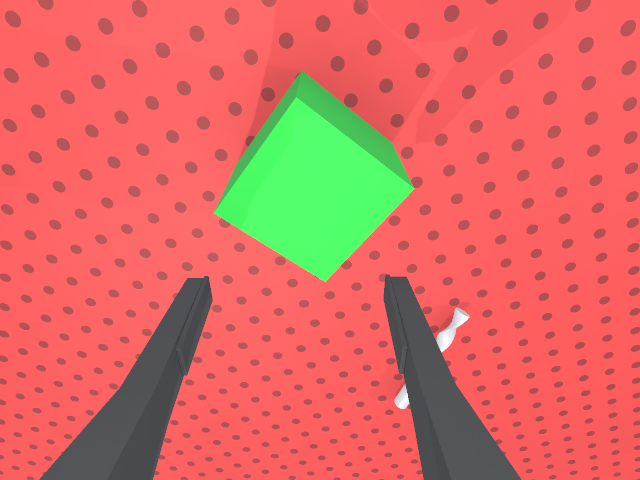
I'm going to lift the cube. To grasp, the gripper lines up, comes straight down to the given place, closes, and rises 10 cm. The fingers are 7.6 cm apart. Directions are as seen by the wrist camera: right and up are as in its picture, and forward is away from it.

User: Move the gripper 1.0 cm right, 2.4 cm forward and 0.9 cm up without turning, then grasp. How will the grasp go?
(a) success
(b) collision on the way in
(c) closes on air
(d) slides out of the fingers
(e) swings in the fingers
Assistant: d

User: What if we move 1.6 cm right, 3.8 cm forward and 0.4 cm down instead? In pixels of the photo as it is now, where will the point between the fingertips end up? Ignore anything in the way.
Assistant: (332, 286)

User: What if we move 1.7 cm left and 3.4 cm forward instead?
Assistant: (268, 279)

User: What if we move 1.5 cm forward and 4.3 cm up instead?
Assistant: (299, 192)

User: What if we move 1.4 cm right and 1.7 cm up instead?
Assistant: (329, 249)

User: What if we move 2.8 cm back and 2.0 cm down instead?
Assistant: (293, 348)

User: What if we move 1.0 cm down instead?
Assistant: (297, 309)

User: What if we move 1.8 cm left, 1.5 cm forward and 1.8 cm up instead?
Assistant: (261, 245)

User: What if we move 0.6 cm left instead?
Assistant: (283, 287)
